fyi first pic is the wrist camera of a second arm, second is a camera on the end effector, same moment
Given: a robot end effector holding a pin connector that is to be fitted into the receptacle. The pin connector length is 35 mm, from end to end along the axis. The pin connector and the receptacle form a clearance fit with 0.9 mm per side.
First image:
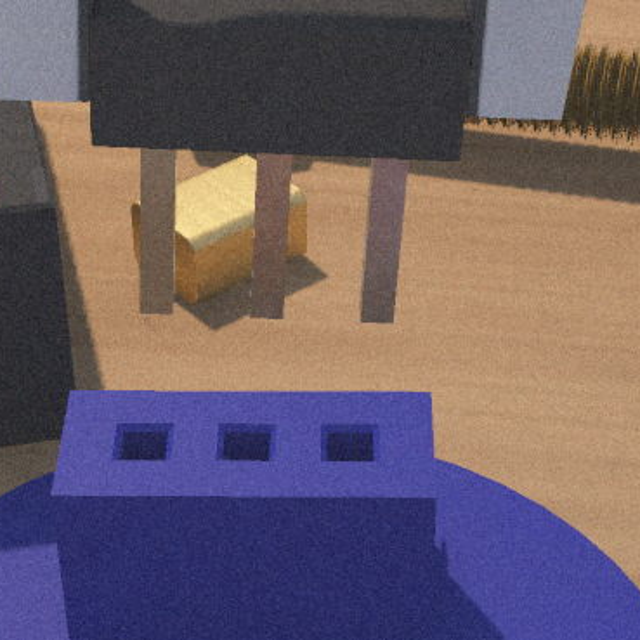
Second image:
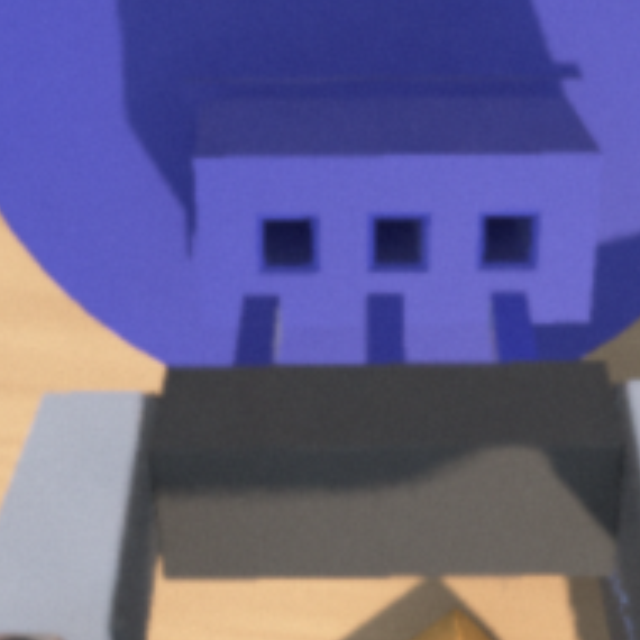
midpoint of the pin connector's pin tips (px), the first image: x=266, y=310
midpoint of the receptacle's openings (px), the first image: x=246, y=442
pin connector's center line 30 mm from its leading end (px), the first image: x=279, y=51
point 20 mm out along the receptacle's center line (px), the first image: x=241, y=300
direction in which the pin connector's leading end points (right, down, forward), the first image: [-0.04, 0.82, 0.58]
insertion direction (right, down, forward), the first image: [0.02, 0.76, 0.65]
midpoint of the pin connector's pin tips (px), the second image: x=385, y=309
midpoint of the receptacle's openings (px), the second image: x=398, y=242
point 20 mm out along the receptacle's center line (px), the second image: x=414, y=314
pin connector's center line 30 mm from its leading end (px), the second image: x=386, y=480
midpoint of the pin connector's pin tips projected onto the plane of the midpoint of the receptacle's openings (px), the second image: x=373, y=243
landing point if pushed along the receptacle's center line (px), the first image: x=270, y=441
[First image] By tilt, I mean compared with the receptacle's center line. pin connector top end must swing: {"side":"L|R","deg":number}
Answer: {"side":"L","deg":4}
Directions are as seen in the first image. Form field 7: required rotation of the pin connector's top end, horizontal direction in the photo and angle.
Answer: Left, 4°
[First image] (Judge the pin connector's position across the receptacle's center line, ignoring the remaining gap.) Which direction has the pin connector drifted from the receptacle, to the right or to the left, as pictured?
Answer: It has drifted to the right.
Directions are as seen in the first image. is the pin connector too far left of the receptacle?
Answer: no
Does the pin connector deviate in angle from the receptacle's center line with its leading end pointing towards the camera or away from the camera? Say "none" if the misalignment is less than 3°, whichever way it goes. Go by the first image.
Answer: towards
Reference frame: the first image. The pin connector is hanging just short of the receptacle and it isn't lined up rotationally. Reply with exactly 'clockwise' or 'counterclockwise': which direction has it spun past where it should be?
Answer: counterclockwise
